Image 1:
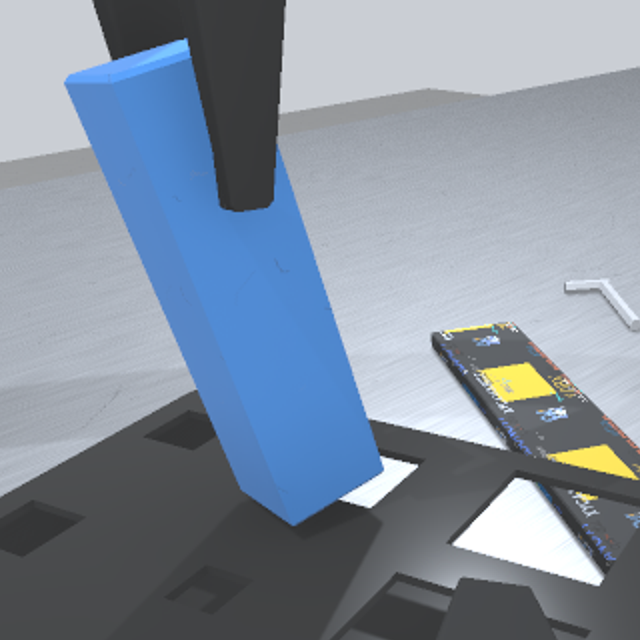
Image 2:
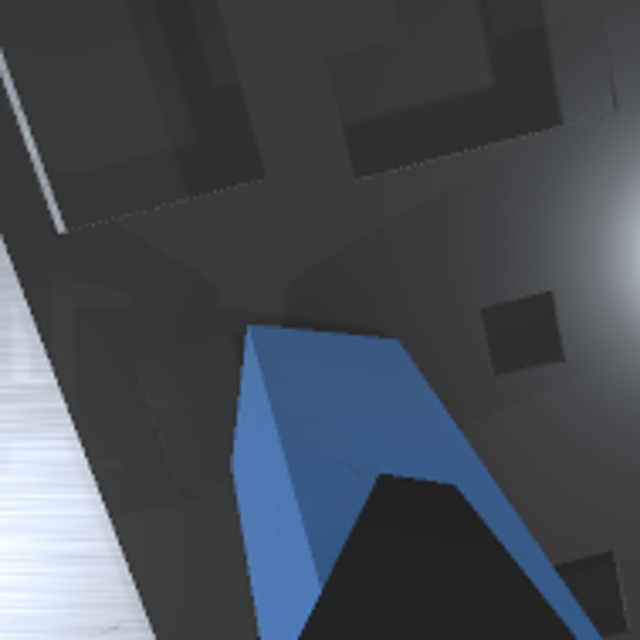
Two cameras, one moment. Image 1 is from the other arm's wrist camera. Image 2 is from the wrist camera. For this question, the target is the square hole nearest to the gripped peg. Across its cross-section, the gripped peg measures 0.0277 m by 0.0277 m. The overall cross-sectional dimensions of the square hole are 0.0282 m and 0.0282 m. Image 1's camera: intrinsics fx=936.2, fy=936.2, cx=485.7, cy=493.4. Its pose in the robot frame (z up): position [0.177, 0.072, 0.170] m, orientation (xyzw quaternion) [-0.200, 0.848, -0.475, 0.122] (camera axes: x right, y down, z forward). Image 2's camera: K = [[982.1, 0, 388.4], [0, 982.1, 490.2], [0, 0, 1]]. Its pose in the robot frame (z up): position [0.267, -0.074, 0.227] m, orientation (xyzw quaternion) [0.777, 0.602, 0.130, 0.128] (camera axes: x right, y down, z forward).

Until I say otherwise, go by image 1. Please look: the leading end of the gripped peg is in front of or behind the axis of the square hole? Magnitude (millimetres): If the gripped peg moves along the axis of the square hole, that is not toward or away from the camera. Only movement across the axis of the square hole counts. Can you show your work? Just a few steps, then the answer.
Image 1: leading end at (313,483), square hole at (355,471)
Image 2: leading end at (313,400), square hole at (225,411)
Let g be the gap along the axis, d the offset away from image 1's camera, and s the offset to the right in image 1
s ≈ -11.4 mm
In image 1 it looks -2.1 mm out along the axis: 0.87 g + 0.49 d + 0.01 s = -2.1
In image 2 it looks -7.7 mm out along the axis: 0.3 g + 0.92 d - 0.24 s = -7.7
Solving: g = 5.0 mm, d = -13.0 mm
Answer: In front, 13.0 mm
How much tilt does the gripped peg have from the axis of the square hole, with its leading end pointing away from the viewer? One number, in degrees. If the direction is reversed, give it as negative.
1
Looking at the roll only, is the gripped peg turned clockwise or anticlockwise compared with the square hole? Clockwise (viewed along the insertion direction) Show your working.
Across its leading end, its midline runs from (271,508) to (352,460)
Matched to the square hole, that would run from (284,512) to (340,456)
So it's rolled about 23° clockwise
Answer: Clockwise
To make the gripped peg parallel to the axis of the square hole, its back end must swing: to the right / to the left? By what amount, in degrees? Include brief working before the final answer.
Leading end at (313,483)
50 mm back along its center line: (244,305)
If it were straight, that would be at (288,296)
The difference has a component of 44.4 px to the left
At about 4.46 px/mm, that's 44.4 / 4.46 = 10.0 mm
Its back end leans asin(10.0 / 50) = 12° that way, so its leading end points to the right
Answer: Right, 12°
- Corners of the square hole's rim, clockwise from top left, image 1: (282,484), (342,439), (426,459), (370,508)
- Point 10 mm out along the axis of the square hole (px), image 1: (352,439)
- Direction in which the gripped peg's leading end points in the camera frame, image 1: [0.21, 0.81, 0.55]
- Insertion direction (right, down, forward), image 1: [0.02, 0.86, 0.52]
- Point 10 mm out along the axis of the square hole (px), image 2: (220,426)
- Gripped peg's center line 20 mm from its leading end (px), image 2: (329,444)
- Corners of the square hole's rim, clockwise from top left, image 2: (131,359), (275,322), (316,460), (178,494)
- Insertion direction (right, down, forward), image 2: [-0.05, -0.35, 0.93]
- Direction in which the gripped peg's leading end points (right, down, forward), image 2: [-0.21, -0.45, 0.87]
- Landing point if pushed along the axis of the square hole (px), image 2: (313,393)
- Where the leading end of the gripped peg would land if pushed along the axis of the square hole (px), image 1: (315,500)
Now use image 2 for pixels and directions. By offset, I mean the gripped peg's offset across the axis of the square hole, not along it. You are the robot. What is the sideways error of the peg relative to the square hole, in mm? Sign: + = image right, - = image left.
+15.5 mm
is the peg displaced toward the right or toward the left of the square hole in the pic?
toward the right
